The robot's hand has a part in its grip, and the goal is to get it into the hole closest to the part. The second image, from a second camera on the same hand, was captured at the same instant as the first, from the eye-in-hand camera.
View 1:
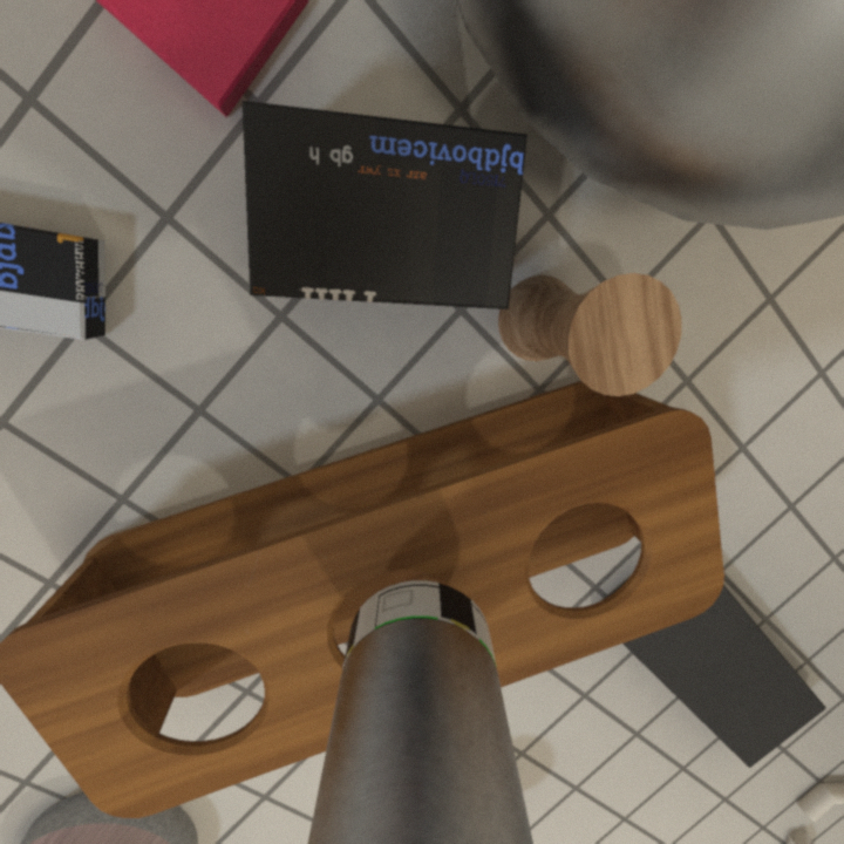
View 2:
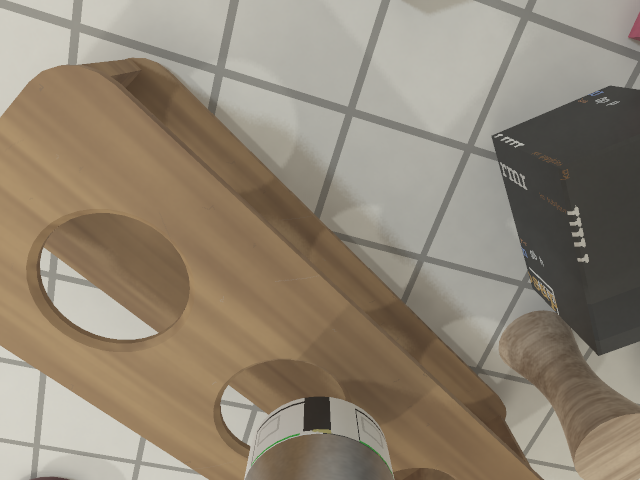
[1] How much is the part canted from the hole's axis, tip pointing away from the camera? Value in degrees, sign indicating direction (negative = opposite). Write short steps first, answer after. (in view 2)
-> If it were straight, the part would be seen about 48° from end-on
It's seen about 41° from end-on
Its back end leans 48 - 41 = 7° toward the camera, so its tip points away from the camera
Final answer: 7

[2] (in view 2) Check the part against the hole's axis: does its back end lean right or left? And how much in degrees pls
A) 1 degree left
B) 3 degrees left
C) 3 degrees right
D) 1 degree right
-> B
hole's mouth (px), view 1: x=397, y=629
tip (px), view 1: x=419, y=640
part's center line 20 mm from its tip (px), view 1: x=419, y=739
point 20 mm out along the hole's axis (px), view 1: x=409, y=712
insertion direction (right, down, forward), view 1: [-0.15, -0.28, 0.95]
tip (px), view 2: x=318, y=454
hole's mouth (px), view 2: x=283, y=415
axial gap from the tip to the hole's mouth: 10.4 mm
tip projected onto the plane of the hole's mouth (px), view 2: x=316, y=413
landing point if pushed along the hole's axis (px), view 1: x=412, y=603

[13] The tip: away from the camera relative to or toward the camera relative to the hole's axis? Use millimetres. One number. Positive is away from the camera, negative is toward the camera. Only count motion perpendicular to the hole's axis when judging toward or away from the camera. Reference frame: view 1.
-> -5.6

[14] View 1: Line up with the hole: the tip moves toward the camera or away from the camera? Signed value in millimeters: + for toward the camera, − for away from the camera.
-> -5.6
